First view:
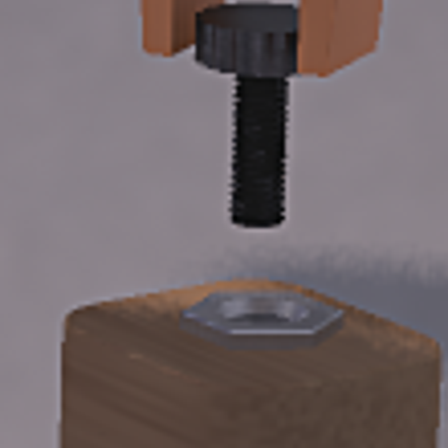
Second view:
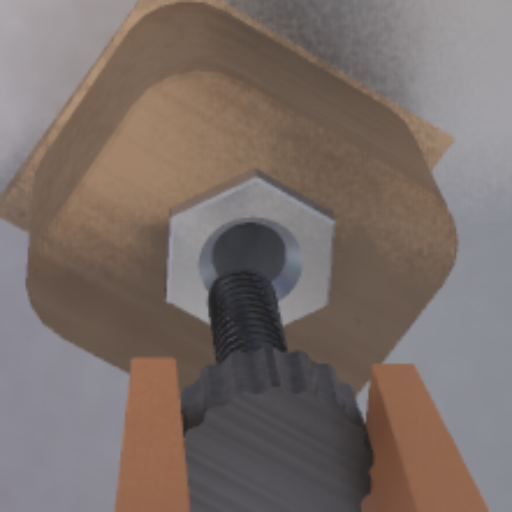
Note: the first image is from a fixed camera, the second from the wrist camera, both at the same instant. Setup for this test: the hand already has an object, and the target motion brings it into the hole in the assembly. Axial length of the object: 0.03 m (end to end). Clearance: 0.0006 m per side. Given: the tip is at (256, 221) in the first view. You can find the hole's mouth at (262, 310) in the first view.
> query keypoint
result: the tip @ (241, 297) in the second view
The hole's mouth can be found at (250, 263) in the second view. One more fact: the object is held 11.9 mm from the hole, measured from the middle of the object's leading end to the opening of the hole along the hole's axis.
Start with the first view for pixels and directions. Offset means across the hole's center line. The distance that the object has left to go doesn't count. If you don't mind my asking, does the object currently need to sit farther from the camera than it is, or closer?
closer
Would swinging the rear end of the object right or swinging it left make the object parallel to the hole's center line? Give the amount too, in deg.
0°
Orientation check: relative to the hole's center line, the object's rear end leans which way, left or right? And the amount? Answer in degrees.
0°
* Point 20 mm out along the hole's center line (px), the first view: (267, 173)
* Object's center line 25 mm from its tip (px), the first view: (262, 49)
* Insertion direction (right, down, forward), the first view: [-0.04, 0.97, 0.24]
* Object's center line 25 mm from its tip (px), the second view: (267, 442)
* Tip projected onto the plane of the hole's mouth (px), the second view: (231, 241)
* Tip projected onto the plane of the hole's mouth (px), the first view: (253, 302)
